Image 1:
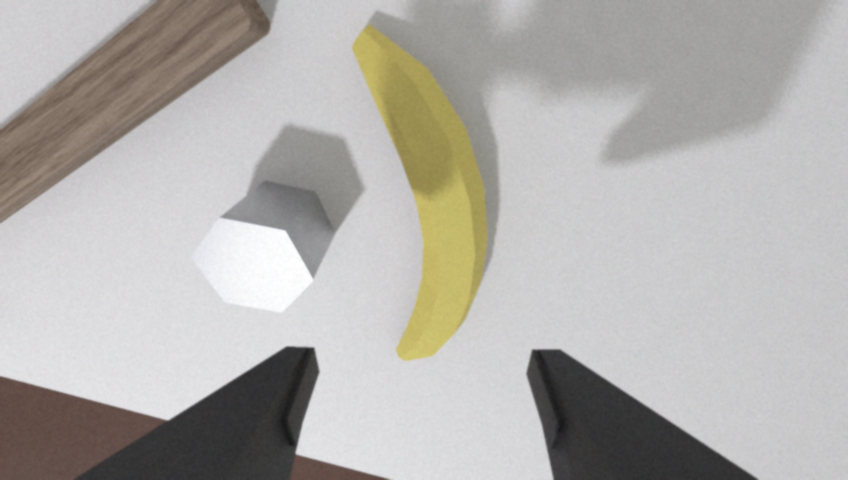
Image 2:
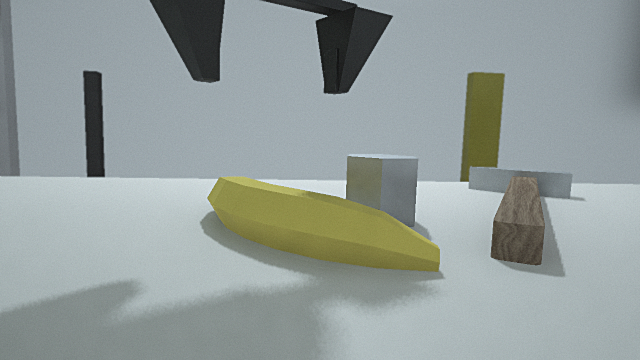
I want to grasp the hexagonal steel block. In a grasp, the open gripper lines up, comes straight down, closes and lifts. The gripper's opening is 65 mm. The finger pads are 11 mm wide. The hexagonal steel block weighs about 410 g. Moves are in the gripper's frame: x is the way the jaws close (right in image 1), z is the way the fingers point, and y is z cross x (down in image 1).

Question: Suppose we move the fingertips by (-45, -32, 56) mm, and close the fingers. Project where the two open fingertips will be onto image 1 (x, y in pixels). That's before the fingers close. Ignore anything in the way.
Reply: (233, 191) and (393, 193)

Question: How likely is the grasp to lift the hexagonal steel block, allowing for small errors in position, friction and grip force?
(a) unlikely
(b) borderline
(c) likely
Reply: a

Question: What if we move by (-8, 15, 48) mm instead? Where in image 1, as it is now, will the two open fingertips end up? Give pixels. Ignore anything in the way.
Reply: (334, 297) and (477, 299)

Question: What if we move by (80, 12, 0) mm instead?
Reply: (567, 387) and (766, 389)

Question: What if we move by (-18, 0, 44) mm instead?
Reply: (305, 275) and (459, 276)
